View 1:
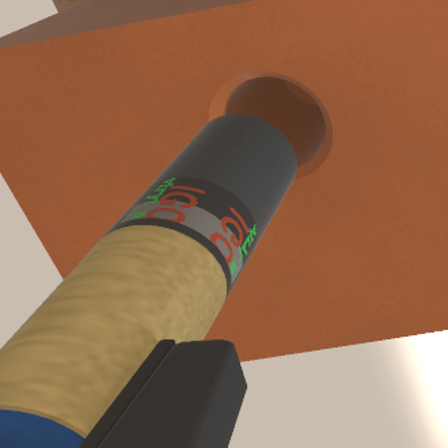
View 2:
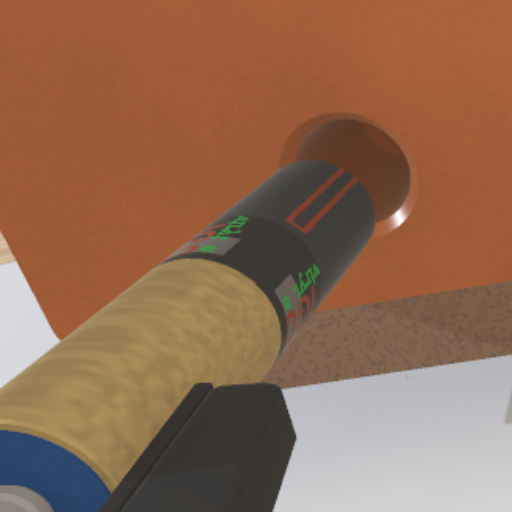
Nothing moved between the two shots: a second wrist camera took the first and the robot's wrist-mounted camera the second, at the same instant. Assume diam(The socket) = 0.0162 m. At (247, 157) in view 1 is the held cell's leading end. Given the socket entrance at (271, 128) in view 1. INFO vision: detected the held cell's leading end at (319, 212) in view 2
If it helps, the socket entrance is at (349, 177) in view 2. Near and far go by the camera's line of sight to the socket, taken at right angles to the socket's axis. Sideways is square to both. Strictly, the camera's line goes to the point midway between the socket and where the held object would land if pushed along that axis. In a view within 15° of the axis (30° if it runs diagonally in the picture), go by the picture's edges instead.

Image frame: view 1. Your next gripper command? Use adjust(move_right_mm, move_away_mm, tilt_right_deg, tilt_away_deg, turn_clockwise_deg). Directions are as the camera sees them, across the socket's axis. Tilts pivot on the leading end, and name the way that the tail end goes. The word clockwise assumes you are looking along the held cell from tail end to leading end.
adjust(0.0, 0.2, -2, -1, 0)
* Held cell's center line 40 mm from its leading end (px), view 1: (92, 371)
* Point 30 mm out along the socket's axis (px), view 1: (184, 235)
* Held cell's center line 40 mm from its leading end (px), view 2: (116, 415)
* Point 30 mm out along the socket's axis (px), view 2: (248, 293)
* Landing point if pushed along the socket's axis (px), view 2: (348, 179)
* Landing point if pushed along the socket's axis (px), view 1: (272, 127)
